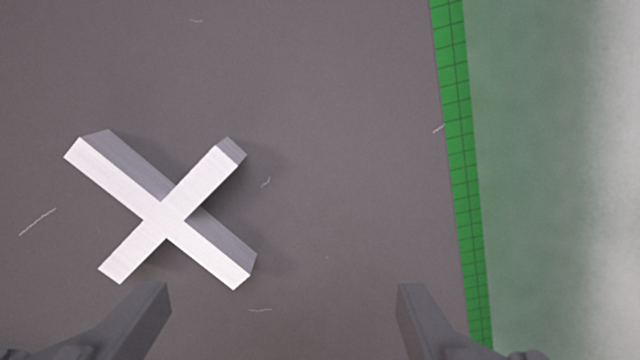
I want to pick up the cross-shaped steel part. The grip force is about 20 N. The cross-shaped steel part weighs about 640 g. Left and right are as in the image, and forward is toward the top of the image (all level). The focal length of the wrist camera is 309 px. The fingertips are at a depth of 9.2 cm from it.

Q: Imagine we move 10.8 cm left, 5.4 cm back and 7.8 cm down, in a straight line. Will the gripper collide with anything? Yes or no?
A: No

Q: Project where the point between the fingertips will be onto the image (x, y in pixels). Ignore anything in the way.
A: [118, 280]
